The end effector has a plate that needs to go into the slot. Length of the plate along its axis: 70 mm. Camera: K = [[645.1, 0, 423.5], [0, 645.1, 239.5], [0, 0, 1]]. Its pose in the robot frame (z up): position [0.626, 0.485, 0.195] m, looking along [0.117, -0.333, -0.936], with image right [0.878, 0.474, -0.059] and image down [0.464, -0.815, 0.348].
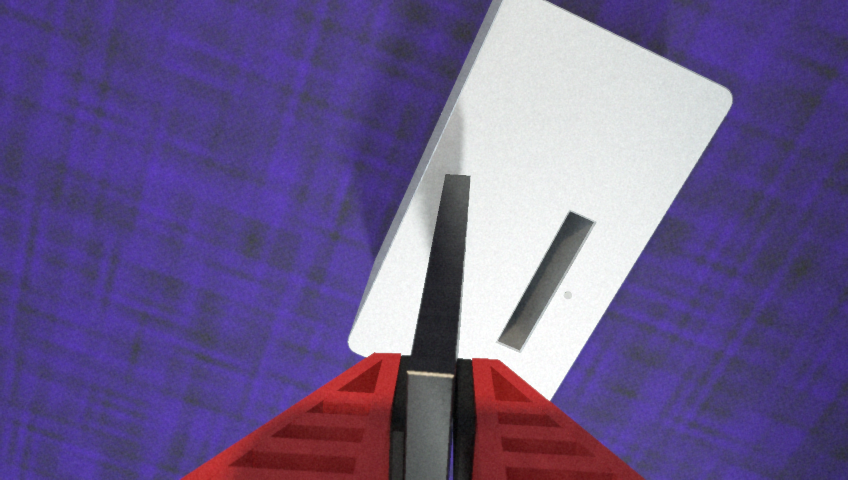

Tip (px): [453, 253]
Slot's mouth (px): [544, 284]
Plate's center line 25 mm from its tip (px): [446, 310]
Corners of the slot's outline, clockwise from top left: [570, 211], [594, 222], [520, 351], [497, 342]
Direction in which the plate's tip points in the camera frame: [0.09, -0.41, 0.91]
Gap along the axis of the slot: 9.7 mm
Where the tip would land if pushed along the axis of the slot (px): [454, 238]
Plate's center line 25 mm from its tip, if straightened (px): [451, 302]
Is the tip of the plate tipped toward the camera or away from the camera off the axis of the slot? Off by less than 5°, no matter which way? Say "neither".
neither
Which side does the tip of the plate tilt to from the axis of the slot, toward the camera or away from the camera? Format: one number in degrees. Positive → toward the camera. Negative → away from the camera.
4
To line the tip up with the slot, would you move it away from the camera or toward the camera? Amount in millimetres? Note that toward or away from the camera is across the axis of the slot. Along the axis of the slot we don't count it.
14.9 mm away
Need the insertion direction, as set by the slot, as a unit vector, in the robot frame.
[0.00, 0.00, -1.00]
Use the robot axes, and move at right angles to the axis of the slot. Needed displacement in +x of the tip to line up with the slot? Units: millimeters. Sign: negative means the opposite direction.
24.6
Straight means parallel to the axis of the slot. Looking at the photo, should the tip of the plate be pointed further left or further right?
It should be pointed further left.
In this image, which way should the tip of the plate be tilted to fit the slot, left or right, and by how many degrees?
Left, 3 degrees
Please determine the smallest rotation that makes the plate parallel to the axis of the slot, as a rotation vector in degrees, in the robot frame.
[-4, 0, 0]
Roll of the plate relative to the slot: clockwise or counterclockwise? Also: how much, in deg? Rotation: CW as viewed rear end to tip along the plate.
22° counterclockwise
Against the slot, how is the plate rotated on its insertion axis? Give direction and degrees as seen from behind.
Anticlockwise 22°
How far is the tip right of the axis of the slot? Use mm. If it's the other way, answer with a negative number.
-19.7
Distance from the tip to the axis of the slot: 24.7 mm
